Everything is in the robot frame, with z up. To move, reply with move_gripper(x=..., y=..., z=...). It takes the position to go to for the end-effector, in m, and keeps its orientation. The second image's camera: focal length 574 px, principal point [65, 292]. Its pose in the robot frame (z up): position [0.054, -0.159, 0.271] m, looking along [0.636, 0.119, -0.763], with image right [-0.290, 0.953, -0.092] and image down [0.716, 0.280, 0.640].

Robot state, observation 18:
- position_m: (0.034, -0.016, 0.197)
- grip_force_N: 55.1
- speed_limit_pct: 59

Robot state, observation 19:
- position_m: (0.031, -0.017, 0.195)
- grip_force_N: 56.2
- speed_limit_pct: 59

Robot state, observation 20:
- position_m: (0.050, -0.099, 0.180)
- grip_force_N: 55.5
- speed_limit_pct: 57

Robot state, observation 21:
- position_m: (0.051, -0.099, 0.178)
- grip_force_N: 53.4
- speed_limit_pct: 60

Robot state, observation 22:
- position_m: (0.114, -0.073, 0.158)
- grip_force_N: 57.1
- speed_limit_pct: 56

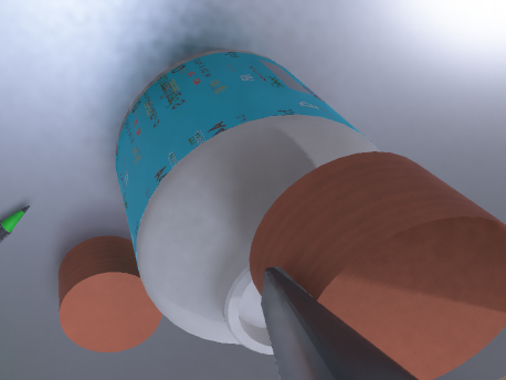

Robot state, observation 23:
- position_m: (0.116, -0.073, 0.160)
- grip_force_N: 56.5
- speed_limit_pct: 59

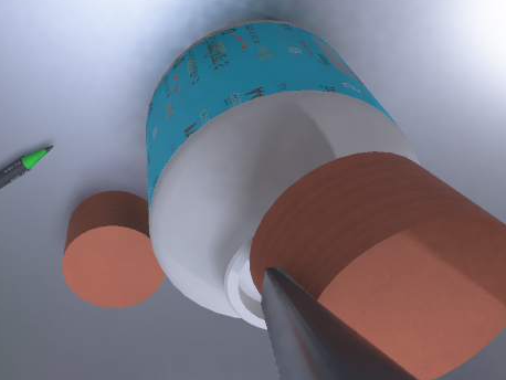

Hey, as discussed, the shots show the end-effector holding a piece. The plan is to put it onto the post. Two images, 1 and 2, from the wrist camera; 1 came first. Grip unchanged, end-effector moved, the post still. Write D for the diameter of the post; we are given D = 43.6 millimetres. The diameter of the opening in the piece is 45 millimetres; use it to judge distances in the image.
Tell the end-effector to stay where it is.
move_gripper(x=0.116, y=-0.073, z=0.160)
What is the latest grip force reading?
56.5 N
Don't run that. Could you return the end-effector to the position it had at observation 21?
move_gripper(x=0.051, y=-0.099, z=0.178)
